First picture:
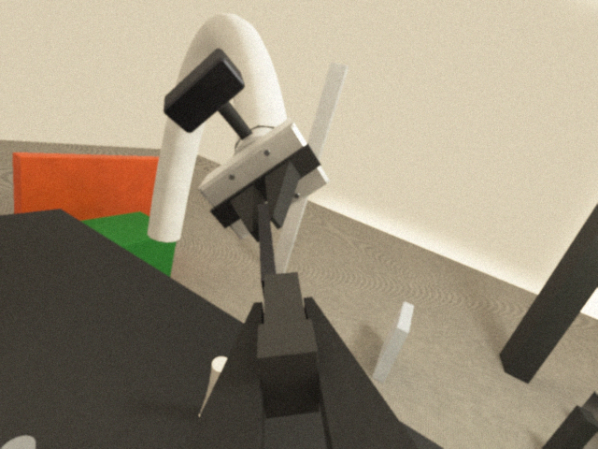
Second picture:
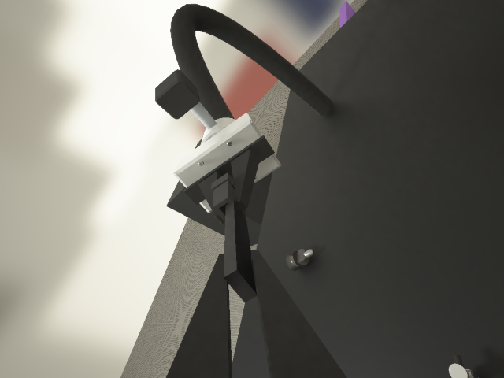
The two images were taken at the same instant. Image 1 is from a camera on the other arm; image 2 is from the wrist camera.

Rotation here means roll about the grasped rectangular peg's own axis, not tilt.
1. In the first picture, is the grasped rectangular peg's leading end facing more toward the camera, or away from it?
Toward
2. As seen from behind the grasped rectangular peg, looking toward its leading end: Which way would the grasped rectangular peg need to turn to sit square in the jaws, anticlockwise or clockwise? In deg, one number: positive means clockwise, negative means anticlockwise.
28
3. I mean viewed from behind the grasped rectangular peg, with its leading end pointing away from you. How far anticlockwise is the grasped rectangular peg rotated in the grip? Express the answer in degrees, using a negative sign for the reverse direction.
28
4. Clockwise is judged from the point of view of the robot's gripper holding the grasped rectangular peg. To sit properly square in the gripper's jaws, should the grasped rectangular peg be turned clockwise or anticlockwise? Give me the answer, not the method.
Clockwise
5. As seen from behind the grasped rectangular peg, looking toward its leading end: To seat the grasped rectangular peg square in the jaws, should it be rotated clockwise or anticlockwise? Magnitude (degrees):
28 deg clockwise
